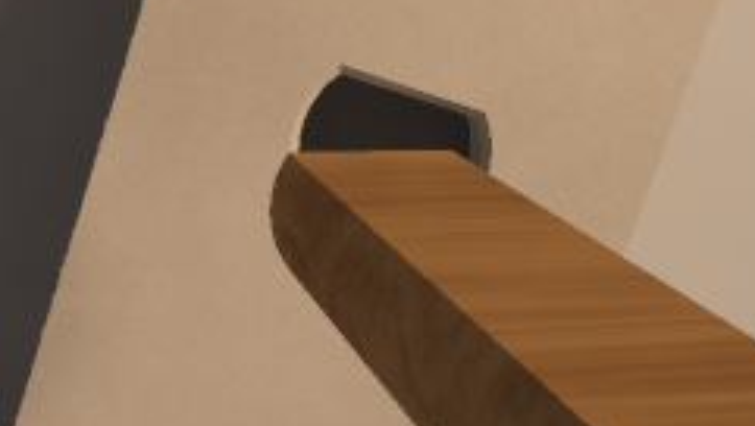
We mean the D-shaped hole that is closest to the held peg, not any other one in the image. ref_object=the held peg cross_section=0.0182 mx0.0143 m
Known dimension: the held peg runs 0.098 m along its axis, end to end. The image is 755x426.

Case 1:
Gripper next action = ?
Swing the held peg's back end 6° left and 3° toward the top of the picture, pivoting on its tip. Twist it 18° clockwise, as seen from its back end. Move the held peg 8.0 mm right. Then push it straight in.
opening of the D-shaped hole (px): (391, 152)
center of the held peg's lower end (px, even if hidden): (366, 206)
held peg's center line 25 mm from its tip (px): (444, 273)
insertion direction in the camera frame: [-0.12, -0.26, 0.96]
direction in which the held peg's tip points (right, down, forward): [-0.22, -0.29, 0.93]
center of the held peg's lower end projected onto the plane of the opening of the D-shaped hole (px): (320, 153)
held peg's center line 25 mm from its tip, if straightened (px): (413, 260)
